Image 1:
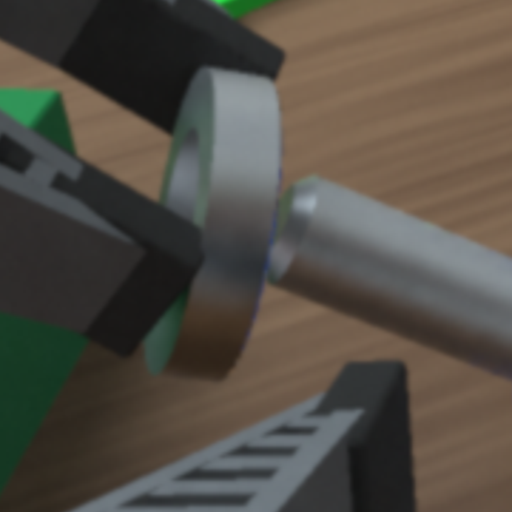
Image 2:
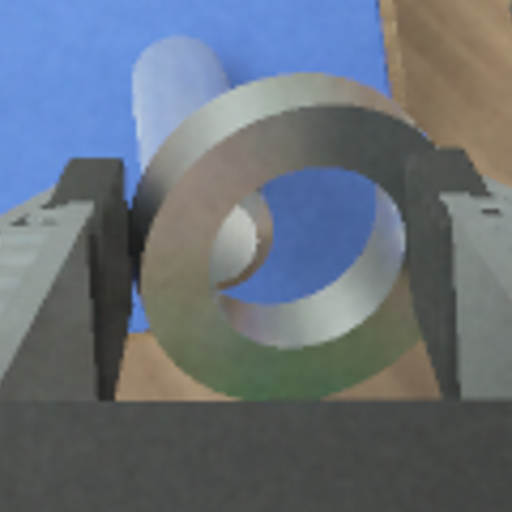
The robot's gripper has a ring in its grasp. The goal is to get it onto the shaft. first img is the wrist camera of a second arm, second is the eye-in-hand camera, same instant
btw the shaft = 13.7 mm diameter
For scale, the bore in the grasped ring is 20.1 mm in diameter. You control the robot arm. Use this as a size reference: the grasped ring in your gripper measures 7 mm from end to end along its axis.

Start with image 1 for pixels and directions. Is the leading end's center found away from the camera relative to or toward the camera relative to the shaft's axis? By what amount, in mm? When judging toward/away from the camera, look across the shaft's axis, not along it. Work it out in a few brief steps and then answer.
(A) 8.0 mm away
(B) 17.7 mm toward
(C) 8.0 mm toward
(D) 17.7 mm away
Image 1: leading end at [241, 227], shaft at [276, 223]
Image 2: leading end at [284, 220], shaft at [211, 240]
Let g be the gap along the axis, d the offset away from image 1's camera, and s the offset downward in image 1
s ≈ 1.9 mm
In image 1 it looks 3.3 mm out along the axis: 0.98 g + 0.2 d = 3.3
In image 2 it looks 7.7 mm across the axis (right is positive): -0.82 d + 0.58 s = 7.7
Solving: g = 5.0 mm, d = -8.0 mm
Answer: C
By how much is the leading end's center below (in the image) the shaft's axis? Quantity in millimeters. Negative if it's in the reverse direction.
1.9
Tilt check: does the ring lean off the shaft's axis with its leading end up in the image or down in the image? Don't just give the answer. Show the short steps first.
Leading end at [241, 227]
10 mm back along its center line: [150, 214]
If it were straight, that would be at [156, 193]
The difference has a component of 22.3 px down in the image
At about 9.44 px/mm, that's 22.3 / 9.44 = 2.4 mm
Its rear end leans asin(2.4 / 10) = 14° that way, so its leading end points up in the image
Answer: up
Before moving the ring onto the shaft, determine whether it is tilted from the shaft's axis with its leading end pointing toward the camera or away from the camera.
away
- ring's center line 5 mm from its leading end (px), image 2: [300, 247]
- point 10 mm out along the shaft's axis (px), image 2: [220, 284]
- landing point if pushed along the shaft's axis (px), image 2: [277, 200]
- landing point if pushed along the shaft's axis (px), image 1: [283, 244]
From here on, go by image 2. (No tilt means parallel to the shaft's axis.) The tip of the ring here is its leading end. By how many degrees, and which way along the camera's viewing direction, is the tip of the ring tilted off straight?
11° toward the camera
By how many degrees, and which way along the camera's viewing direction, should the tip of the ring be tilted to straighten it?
11° away from the camera
